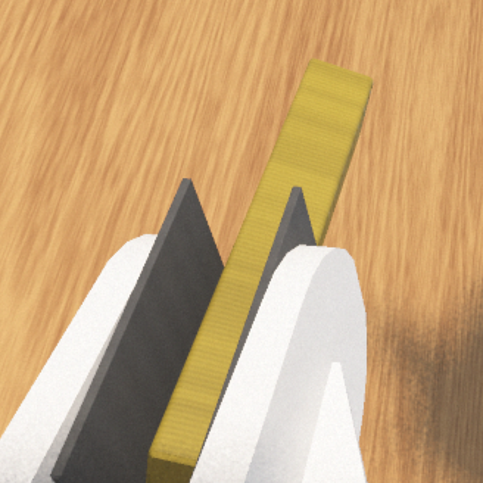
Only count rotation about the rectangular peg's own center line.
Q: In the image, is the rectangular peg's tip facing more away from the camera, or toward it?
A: Away
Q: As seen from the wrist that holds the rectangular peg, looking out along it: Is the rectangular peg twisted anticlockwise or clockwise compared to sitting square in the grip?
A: Clockwise
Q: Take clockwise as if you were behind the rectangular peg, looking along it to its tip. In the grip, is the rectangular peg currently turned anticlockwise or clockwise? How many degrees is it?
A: Clockwise, 18°
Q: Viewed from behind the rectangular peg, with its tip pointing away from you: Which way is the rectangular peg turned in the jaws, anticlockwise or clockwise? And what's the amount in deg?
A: Clockwise, 18°
